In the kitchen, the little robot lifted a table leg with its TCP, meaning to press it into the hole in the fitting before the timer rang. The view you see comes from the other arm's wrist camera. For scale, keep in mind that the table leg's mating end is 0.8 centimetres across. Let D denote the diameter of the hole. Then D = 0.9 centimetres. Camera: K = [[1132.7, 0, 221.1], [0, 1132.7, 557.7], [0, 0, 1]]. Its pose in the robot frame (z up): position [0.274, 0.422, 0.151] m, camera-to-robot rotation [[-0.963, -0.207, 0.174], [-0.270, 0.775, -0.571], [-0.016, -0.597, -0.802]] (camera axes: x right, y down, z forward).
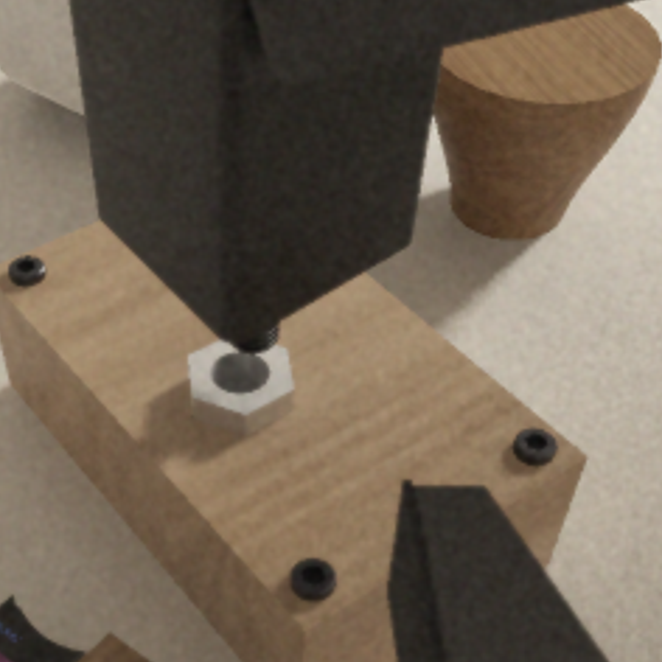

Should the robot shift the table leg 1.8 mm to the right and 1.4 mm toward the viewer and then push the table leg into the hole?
Not yet. That move goes the wrong way. Tilt the table leg's rear end 6 degrees away from the viewer, pivoting on its tip. Move the table leg 1.8 mm to the left and 1.4 mm toward the viewer. Then push it straight in.
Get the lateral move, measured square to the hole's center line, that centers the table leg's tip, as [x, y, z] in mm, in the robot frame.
[1.4, 1.8, 0.0]
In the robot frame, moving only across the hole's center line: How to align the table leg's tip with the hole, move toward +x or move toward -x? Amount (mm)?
+x, 1.4 mm
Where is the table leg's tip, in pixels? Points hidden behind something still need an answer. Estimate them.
(252, 335)
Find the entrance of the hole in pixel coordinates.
(240, 372)
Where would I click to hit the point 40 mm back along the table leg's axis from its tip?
(254, 100)
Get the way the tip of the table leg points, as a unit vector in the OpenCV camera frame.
[0.02, 0.51, 0.86]
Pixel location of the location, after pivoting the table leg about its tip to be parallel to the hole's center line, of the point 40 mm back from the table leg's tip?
(254, 80)
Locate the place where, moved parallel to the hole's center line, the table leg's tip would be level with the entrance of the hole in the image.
(252, 365)
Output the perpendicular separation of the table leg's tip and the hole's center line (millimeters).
2.3 mm
